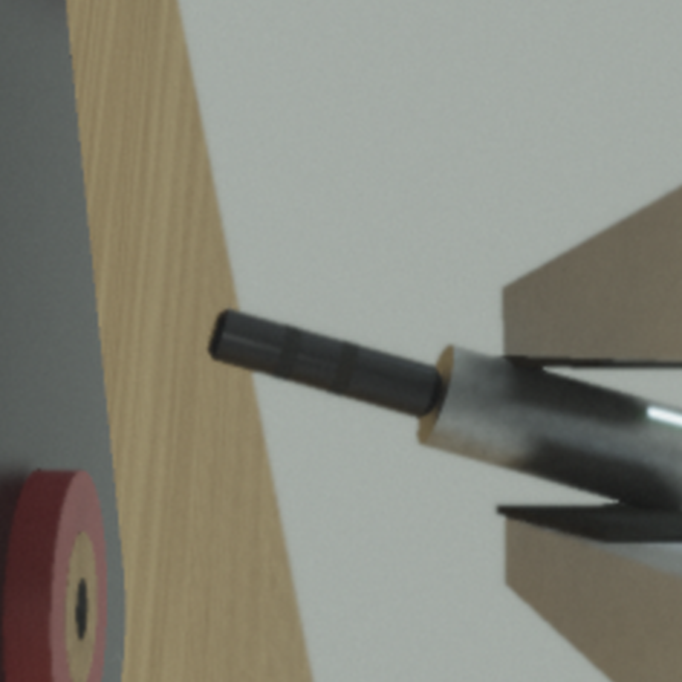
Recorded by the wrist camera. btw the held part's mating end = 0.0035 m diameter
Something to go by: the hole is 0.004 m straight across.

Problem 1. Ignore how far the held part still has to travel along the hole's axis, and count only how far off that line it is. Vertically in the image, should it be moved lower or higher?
Lower

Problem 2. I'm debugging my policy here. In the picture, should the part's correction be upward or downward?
Downward

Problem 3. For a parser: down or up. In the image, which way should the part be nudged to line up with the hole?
down

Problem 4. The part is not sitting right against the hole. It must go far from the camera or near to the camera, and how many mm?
Near to the camera, by 2.0 mm.

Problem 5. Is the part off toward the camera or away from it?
away

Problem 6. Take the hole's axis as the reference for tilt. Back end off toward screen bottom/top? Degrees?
Toward screen bottom, 15°

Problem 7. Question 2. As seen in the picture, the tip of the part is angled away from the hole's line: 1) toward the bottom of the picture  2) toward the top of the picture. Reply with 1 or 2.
2

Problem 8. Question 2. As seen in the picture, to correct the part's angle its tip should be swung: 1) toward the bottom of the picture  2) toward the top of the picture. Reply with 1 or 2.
1

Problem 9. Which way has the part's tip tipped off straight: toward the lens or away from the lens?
Toward the lens, by 12°.

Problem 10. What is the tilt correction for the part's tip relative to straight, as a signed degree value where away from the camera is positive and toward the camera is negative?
+12°
